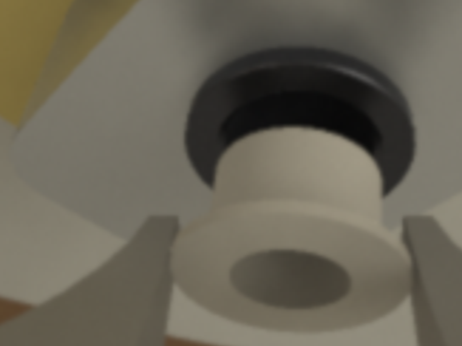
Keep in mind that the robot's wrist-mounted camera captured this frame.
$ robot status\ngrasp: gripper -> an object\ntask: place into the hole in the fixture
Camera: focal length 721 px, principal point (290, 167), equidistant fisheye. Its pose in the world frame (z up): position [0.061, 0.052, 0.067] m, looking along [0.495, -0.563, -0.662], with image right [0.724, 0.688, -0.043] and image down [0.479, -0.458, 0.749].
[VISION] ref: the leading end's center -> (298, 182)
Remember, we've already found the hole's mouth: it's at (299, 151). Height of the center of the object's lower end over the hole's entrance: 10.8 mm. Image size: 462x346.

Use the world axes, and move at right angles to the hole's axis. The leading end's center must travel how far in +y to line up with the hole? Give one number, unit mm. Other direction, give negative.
-3
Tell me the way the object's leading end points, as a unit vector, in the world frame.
[-0.02, 0.07, -1.00]
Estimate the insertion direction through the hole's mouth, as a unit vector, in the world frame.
[0.00, 0.00, -1.00]
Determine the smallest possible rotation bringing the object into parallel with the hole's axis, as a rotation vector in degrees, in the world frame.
[-4, -1, 0]
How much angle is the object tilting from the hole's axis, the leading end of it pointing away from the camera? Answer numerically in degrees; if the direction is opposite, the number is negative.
-3.7
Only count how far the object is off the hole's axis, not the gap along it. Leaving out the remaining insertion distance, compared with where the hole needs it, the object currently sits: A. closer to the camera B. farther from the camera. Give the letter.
A
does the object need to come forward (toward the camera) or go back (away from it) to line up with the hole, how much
back, 4 mm
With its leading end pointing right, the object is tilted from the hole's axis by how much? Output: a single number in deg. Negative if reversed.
1.6
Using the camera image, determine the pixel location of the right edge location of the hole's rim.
(375, 155)
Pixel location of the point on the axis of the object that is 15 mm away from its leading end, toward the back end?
(291, 262)
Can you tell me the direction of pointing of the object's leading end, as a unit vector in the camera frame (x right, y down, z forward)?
[0.07, -0.79, 0.61]
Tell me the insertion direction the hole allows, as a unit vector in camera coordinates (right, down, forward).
[0.04, -0.75, 0.66]
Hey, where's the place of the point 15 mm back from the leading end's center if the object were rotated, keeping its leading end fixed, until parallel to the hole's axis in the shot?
(294, 259)
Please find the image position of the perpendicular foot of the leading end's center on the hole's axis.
(297, 199)
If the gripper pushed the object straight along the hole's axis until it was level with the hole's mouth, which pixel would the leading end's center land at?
(300, 134)
